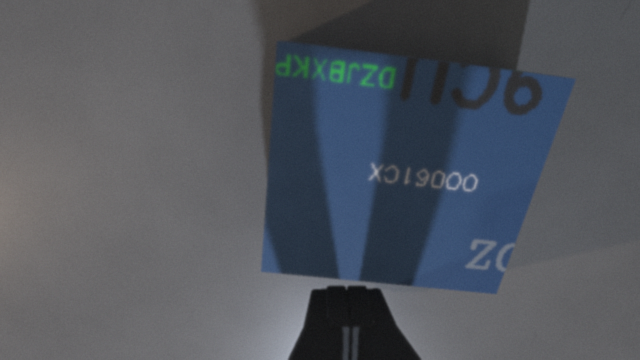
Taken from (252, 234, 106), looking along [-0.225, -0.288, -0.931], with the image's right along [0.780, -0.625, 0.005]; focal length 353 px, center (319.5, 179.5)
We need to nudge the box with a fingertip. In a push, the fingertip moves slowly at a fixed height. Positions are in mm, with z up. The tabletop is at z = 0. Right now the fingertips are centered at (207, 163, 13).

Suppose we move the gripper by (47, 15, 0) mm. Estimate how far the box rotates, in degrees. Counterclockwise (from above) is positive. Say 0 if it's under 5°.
24
